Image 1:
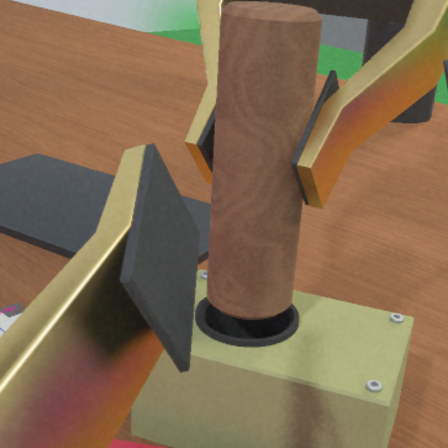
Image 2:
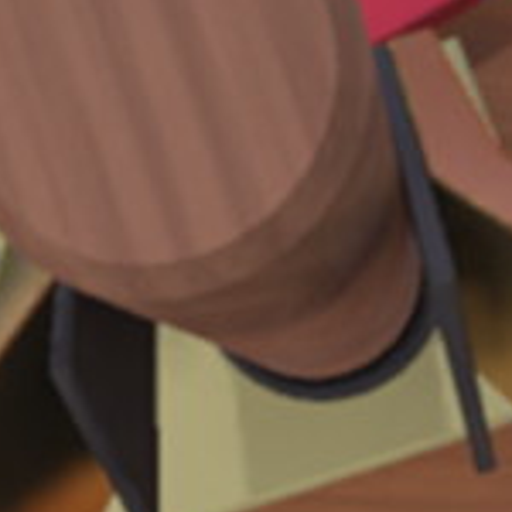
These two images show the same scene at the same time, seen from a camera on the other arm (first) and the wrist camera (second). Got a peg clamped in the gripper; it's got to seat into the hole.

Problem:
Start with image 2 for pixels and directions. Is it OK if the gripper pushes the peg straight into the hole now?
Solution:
Yes. It's lined up and straight, so slide it straight in.
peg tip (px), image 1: (249, 300)
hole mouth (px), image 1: (247, 313)
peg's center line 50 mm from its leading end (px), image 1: (260, 154)
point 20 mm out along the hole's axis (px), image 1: (251, 258)
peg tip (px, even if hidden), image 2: (314, 273)
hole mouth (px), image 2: (319, 277)
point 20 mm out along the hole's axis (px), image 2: (301, 254)
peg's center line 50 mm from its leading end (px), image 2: (254, 203)
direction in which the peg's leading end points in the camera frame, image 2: [0.23, 0.09, 0.97]
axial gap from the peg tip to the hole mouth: 4.8 mm
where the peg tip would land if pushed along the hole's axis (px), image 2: (318, 278)
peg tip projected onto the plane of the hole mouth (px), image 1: (248, 313)

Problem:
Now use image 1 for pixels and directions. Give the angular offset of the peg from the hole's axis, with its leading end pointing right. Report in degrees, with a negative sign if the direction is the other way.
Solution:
0
